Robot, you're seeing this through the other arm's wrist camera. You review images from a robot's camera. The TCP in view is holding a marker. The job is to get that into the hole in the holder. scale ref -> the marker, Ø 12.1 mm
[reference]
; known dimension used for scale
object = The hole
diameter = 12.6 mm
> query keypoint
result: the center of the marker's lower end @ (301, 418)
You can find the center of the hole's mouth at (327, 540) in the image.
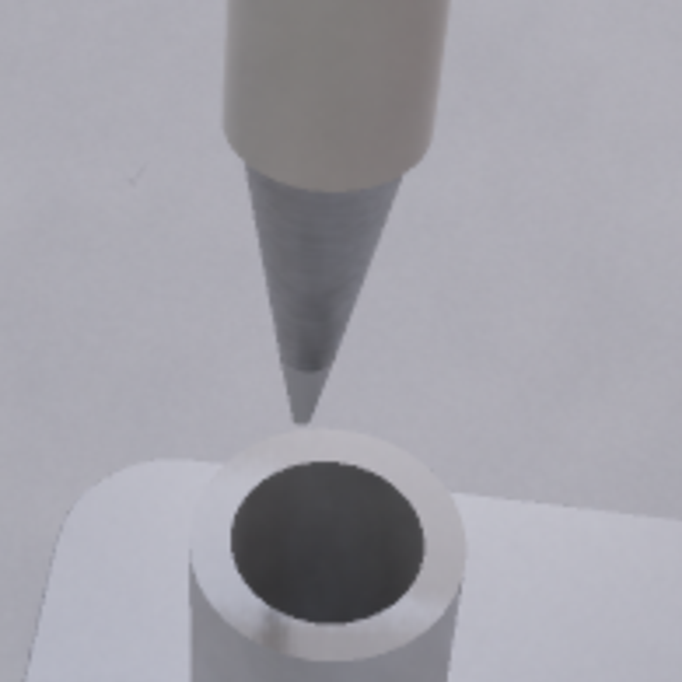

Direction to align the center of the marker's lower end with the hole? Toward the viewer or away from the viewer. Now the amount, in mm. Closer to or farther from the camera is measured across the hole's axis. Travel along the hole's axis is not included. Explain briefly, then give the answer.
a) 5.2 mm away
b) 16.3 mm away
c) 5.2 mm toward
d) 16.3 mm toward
Lower end at (301, 418), hole at (327, 540)
Gap along the axis ≈ 6.1 mm
Pushed straight in, it lands at (298, 473)
Its miss has a component of 65.2 px away from the viewer
Scale that way ≈ 12.61 px/mm
Offset = 65.2 / 12.61 = 5.2 mm
=> c

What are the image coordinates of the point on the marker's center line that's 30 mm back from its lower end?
(333, 56)

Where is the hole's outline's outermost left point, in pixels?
(230, 533)

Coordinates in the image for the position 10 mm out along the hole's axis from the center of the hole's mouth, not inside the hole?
(333, 450)

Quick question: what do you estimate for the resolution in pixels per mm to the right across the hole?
15.4

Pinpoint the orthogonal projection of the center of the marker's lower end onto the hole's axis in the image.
(331, 486)

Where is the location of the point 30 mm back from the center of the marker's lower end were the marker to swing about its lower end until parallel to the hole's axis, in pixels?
(318, 89)

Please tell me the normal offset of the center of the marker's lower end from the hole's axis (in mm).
5.6 mm
